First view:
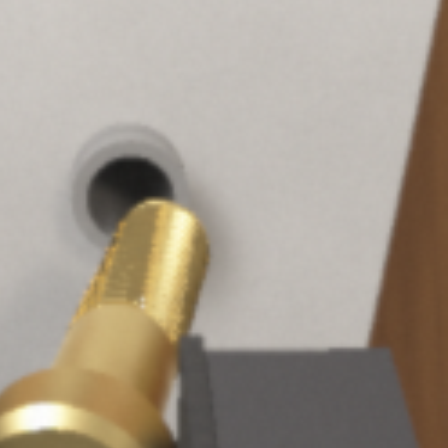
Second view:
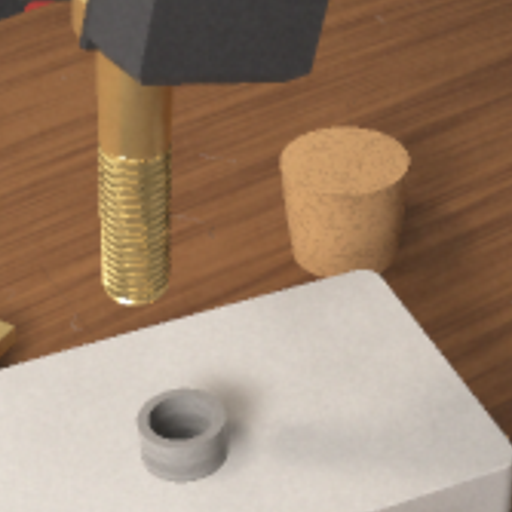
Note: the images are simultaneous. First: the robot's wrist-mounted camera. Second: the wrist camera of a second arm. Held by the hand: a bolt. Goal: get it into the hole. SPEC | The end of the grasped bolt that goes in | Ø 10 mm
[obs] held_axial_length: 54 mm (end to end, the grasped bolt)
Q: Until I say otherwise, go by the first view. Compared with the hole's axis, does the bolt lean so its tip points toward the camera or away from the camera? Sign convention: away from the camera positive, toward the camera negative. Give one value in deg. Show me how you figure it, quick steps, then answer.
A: Tip at (162, 247)
30 mm back along its center line: (114, 373)
If it were straight, that would be at (185, 378)
The difference has a component of 13.0 px toward the camera
At about 12.03 px/mm, that's 13.0 / 12.03 = 1.1 mm
Its rear end leans asin(1.1 / 30) = 2° that way, so its tip points away from the camera
So: +2
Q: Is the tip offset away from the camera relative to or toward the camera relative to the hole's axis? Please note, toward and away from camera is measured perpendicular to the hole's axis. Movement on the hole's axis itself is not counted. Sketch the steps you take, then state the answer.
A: The first view: tip at (162, 247), hole at (130, 198)
The second view: tip at (136, 282), hole at (181, 417)
Let g be the gap along the axis, d the offset away from the first view's camera, and s the offset to the right in the first view
s ≈ 2.6 mm
In the first view it looks 5.1 mm out along the axis: 0.32 g + 0.95 d - 0.02 s = 5.1
In the second view it looks 20.2 mm out along the axis: 0.75 g + 0.38 d + 0.55 s = 20.2
Solving: g = 26.9 mm, d = -3.6 mm
So: Toward
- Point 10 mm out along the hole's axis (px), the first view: (134, 227)
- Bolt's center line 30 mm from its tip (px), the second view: (135, 124)
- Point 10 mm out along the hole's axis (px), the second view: (175, 369)
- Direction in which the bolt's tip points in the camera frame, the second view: [-0.09, 0.61, 0.79]
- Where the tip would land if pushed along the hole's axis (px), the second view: (152, 420)
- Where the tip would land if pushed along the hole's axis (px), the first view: (147, 165)
